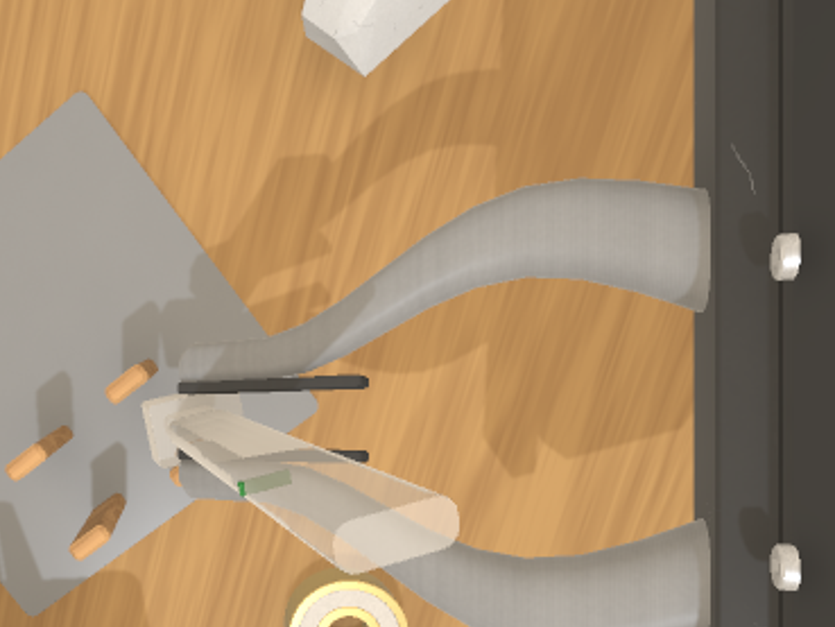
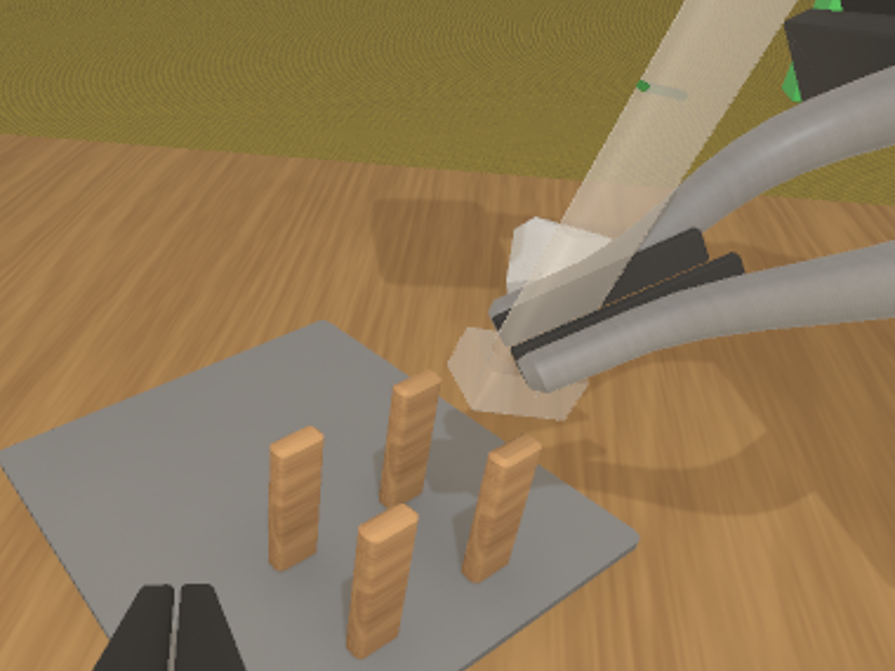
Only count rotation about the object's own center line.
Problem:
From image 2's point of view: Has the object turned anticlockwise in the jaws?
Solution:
yes
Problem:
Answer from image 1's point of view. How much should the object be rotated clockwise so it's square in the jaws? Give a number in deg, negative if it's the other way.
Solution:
+14
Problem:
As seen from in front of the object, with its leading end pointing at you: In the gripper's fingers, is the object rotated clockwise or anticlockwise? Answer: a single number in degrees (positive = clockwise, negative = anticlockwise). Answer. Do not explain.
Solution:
+14
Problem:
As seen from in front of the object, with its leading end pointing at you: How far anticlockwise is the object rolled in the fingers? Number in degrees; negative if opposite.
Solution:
-14
